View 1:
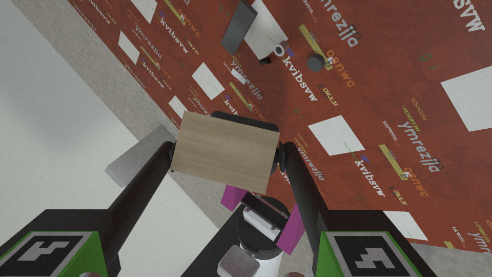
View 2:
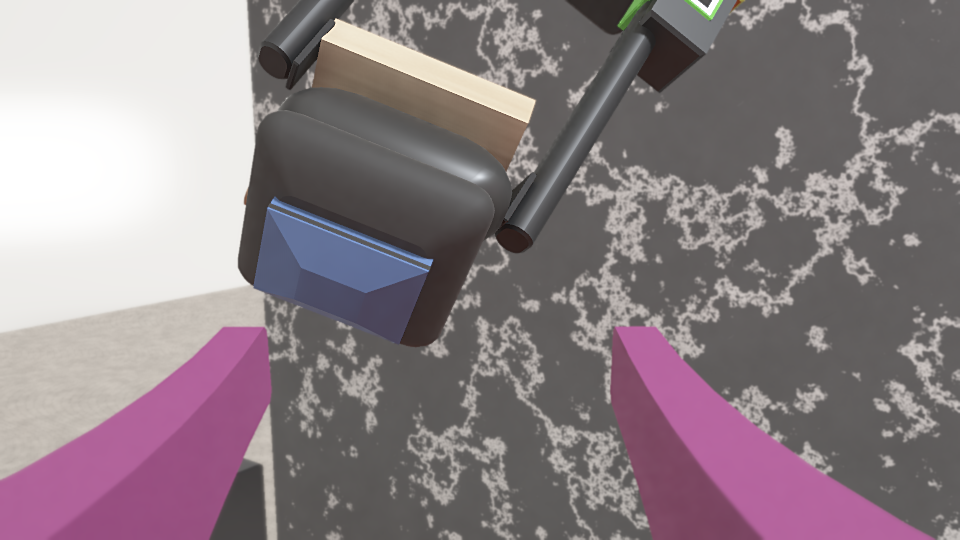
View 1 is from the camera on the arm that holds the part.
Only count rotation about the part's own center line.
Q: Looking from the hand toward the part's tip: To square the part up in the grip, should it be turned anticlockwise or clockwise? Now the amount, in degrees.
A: anticlockwise, 14°
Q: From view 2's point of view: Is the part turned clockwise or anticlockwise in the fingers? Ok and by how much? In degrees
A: anticlockwise, 14°
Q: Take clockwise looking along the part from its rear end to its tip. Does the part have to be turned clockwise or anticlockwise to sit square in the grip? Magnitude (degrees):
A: anticlockwise, 14°
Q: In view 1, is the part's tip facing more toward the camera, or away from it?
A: away
